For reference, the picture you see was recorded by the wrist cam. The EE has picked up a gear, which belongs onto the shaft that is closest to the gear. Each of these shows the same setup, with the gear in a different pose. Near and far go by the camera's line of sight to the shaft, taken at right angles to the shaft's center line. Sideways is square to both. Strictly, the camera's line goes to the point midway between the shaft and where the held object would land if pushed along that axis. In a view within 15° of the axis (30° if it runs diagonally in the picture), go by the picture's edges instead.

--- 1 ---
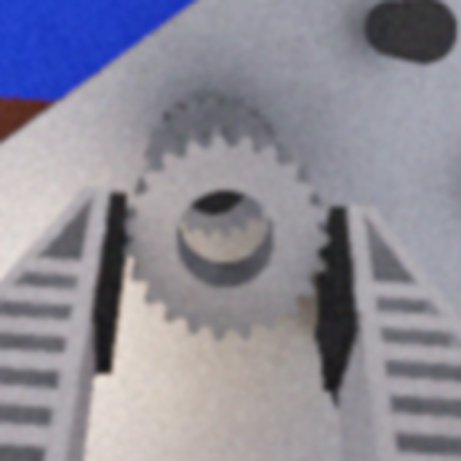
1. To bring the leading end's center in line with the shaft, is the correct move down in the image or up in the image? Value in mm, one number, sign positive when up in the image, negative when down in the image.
0
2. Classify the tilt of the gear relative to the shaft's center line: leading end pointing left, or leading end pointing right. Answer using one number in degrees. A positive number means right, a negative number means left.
-1
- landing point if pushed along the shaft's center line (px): [223, 183]
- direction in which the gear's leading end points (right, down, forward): [0.02, -0.02, 1.00]

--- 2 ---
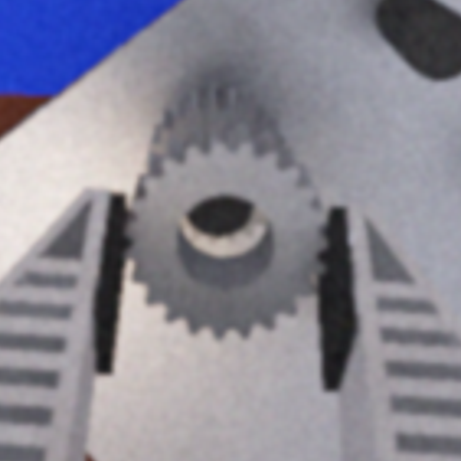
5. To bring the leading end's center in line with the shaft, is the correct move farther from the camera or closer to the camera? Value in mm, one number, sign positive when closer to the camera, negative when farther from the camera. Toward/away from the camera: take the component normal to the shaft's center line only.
-6
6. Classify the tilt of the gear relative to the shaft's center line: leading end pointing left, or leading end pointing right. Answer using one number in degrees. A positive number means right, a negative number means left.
0
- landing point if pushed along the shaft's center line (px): [222, 168]
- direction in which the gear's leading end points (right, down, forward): [0.02, -0.12, 0.99]

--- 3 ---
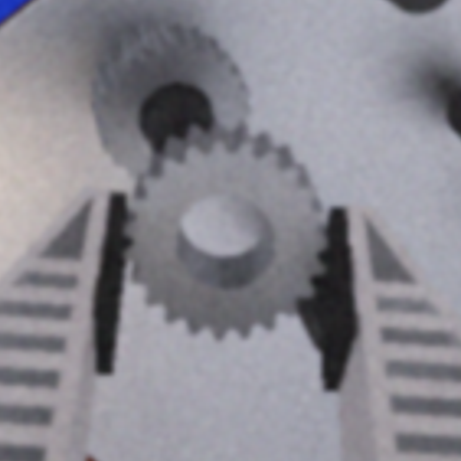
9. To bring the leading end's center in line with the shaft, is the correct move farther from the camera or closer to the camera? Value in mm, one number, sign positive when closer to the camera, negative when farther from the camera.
+4
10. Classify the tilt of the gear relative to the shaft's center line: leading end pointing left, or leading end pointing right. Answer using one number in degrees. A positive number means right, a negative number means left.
+7
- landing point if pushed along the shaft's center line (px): [206, 173]
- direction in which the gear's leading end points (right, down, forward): [0.02, -0.12, 0.99]

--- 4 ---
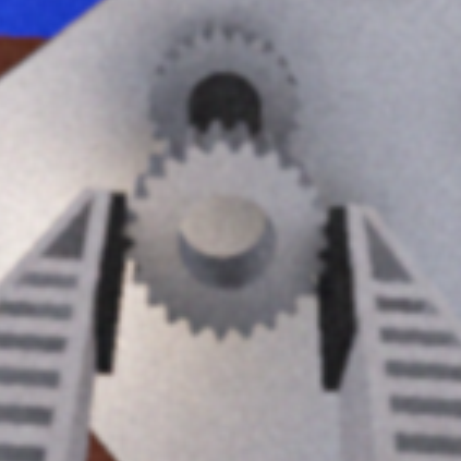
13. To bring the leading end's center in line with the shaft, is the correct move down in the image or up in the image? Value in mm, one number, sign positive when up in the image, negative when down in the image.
+10
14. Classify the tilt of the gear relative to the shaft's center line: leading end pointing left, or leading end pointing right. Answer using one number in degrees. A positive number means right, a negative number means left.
-2
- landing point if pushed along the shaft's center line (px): [221, 184]
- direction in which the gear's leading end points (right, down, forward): [-0.01, -0.11, 0.99]
